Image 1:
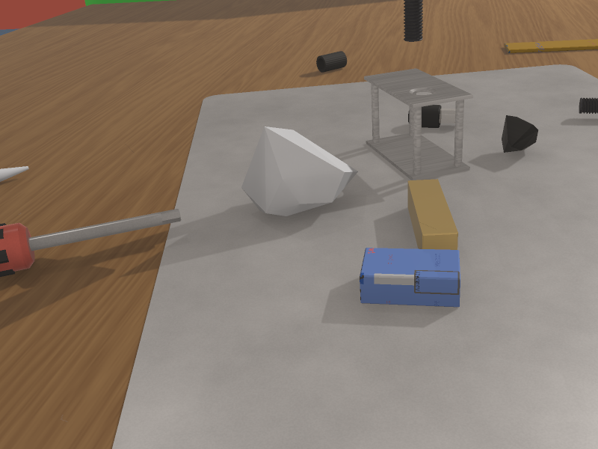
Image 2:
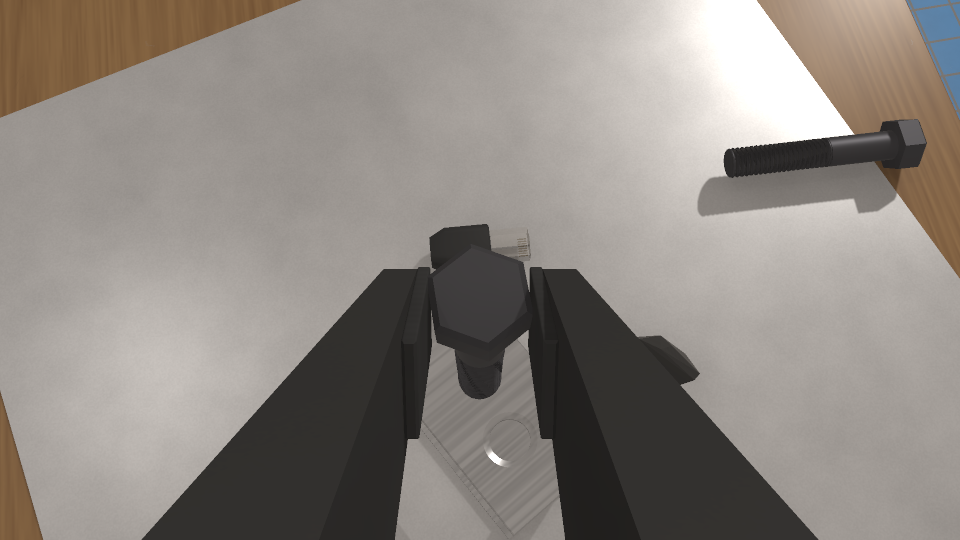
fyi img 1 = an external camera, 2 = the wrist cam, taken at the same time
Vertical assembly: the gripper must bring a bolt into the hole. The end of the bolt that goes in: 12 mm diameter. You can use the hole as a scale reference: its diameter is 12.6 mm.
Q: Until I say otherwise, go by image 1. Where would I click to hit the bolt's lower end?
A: (413, 39)

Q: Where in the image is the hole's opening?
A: (422, 91)

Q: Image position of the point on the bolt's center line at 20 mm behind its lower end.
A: (413, 6)

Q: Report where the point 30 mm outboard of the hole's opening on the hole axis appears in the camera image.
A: (423, 42)

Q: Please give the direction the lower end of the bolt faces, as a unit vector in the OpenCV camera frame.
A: [0.07, 0.89, 0.45]

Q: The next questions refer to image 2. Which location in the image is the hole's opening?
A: (510, 439)

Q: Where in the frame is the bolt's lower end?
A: (479, 378)

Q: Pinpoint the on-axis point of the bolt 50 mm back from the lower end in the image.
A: (479, 330)

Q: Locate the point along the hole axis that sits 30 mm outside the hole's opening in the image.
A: (514, 424)

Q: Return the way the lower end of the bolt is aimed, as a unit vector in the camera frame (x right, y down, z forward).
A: [0.00, 0.34, 0.94]

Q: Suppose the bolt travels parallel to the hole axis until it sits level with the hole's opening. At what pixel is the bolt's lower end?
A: (479, 397)

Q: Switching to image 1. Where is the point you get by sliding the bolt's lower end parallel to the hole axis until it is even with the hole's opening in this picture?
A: (413, 85)

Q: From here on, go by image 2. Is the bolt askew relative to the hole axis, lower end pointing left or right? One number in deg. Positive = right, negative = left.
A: 0

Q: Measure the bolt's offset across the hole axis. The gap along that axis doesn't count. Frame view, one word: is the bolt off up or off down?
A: up

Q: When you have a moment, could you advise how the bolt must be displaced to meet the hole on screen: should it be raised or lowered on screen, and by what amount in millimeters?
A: Lowered, 13 mm

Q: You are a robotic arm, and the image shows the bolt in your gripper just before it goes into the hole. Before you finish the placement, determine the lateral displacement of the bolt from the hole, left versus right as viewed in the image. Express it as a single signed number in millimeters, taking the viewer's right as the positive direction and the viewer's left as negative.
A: -9 mm

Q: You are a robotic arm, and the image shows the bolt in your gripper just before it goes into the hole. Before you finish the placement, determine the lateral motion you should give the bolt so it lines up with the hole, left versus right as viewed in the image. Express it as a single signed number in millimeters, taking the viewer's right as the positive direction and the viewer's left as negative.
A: +9 mm

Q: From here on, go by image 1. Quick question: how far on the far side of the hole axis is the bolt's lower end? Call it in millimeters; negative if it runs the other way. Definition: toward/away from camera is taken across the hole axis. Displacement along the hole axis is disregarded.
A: +15

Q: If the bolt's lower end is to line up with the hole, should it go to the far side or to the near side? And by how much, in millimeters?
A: Near side, 15 mm
